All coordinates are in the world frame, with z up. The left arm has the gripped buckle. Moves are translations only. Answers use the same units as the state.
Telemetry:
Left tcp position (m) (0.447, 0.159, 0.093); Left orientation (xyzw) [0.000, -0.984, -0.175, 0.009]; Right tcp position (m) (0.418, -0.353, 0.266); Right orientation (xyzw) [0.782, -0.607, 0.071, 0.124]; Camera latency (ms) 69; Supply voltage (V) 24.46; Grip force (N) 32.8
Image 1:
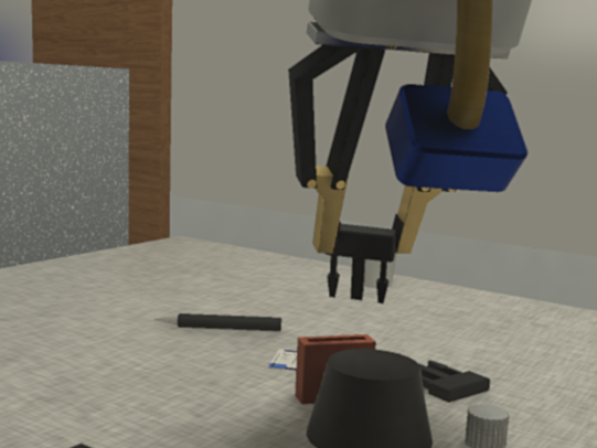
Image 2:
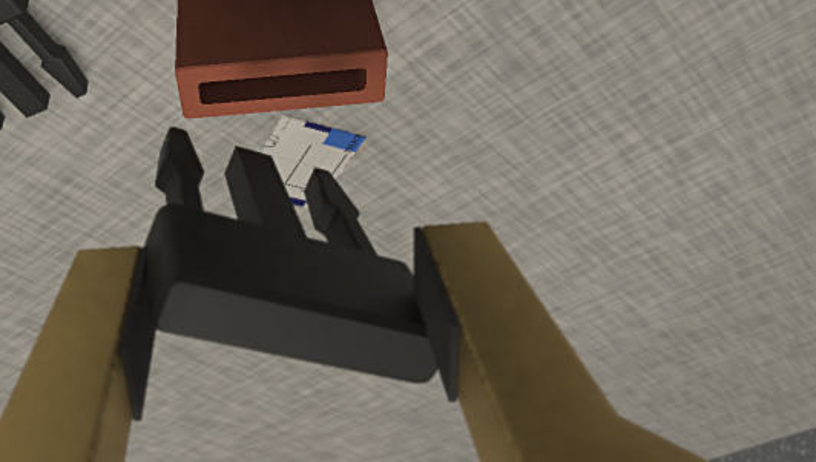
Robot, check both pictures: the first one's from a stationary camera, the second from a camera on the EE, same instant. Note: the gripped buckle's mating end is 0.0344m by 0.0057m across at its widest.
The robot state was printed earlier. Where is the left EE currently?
(0.447, 0.159, 0.093)

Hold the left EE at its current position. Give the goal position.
(0.447, 0.159, 0.093)

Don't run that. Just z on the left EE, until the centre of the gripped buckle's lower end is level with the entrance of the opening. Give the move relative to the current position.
(0.000, 0.000, -0.026)
